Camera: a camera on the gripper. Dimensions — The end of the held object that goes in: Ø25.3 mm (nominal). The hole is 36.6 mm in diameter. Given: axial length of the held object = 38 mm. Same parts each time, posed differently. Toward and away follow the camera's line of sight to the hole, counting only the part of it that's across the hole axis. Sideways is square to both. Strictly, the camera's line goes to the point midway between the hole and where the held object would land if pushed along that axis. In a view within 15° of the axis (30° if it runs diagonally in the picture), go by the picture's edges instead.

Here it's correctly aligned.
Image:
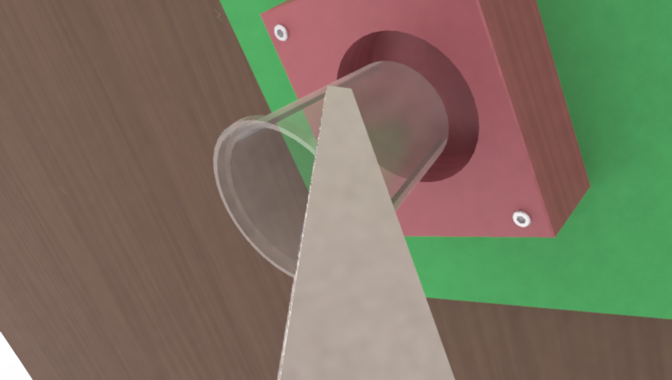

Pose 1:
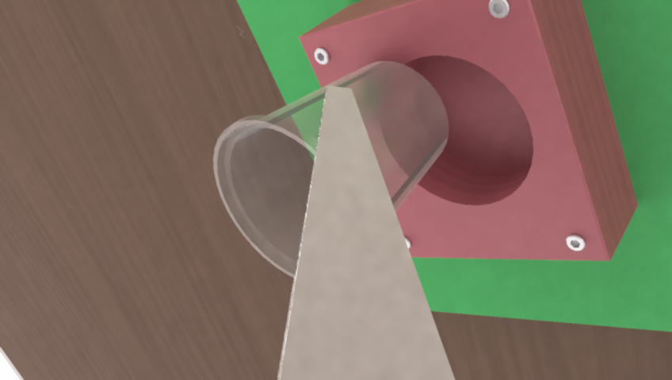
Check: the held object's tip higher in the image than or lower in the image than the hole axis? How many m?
0.0112 m higher
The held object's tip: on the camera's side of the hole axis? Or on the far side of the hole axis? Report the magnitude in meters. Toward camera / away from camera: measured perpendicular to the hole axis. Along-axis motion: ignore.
0.0040 m to the far side
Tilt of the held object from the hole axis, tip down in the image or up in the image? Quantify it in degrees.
1.8° down
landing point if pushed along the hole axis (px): [405, 107]

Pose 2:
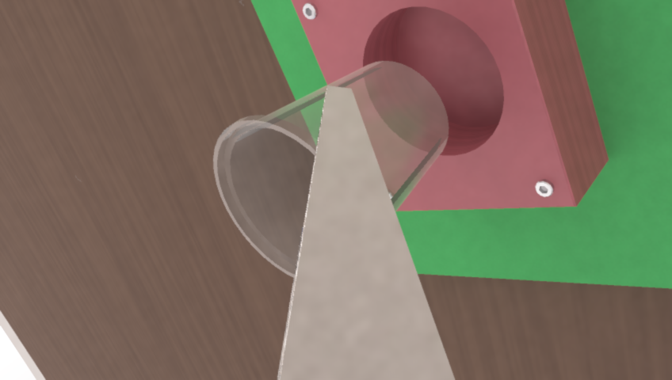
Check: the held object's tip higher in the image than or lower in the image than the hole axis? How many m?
0.0007 m lower
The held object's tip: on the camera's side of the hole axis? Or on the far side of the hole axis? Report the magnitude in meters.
0.0016 m to the far side
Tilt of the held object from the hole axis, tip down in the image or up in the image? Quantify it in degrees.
0.0°
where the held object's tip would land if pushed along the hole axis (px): [426, 91]

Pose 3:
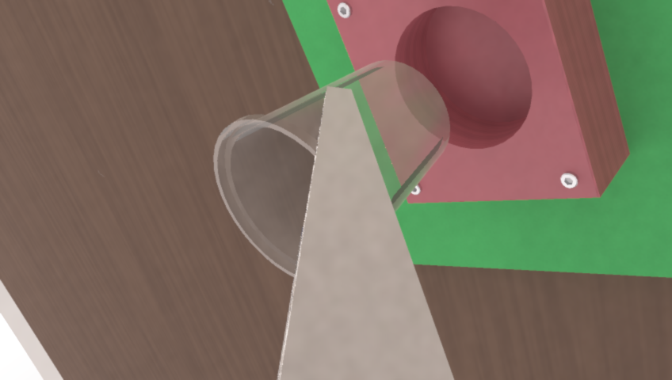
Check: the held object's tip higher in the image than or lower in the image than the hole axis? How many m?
0.0027 m higher
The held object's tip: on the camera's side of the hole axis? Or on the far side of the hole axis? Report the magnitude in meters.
0.0003 m to the far side
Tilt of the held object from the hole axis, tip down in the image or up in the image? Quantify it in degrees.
0.1° up
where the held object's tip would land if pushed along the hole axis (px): [451, 73]

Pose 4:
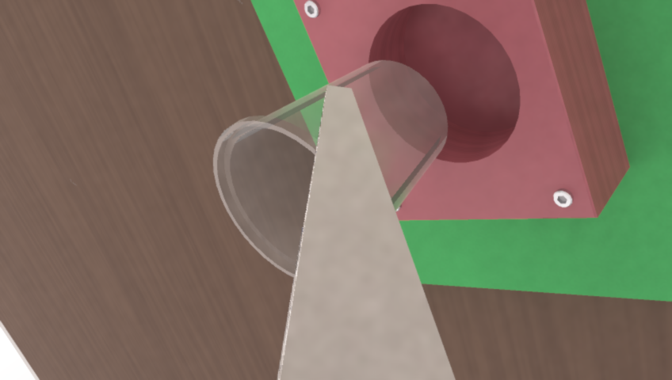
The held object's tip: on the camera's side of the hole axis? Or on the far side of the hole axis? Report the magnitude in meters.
0.0087 m to the far side
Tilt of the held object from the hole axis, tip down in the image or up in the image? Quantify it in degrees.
0.6° up
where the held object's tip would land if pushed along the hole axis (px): [411, 102]

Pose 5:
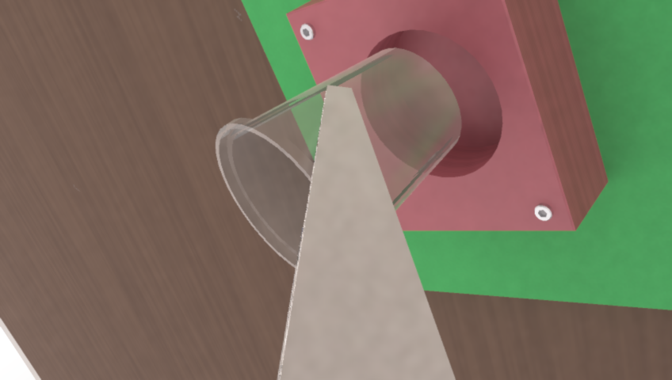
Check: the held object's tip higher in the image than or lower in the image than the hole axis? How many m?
0.0029 m higher
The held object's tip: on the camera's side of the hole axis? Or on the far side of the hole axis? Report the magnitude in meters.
0.0060 m to the camera's side
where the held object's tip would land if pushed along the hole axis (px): [435, 84]

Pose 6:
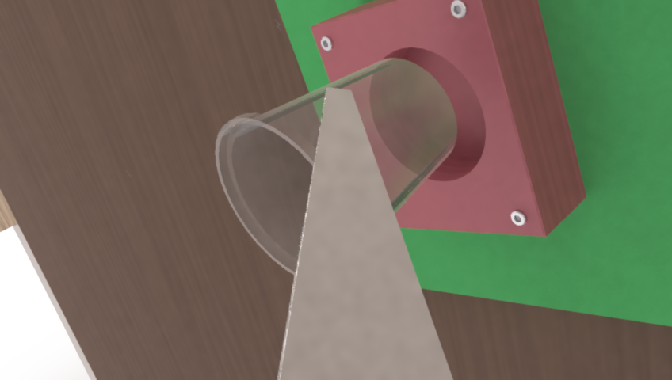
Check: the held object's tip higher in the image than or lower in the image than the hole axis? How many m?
0.0027 m higher
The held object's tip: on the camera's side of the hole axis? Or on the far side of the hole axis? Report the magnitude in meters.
0.0175 m to the camera's side
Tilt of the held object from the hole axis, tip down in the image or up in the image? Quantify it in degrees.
3.4° up
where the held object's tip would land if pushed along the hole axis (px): [464, 79]

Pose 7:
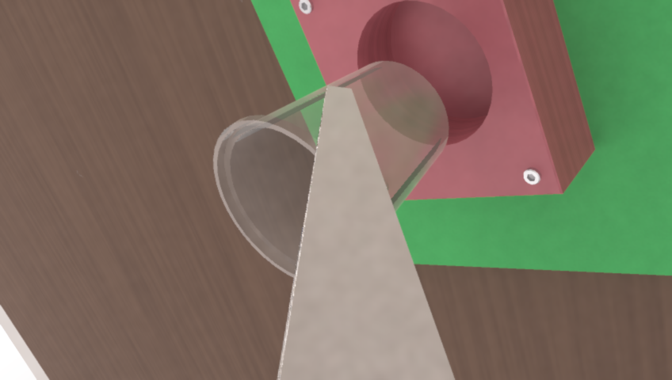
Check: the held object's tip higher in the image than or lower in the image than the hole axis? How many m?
0.0035 m lower
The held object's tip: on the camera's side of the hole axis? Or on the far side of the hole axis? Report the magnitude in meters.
0.0020 m to the camera's side
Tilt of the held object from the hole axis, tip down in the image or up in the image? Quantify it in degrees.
0.0°
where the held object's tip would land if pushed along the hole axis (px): [435, 84]
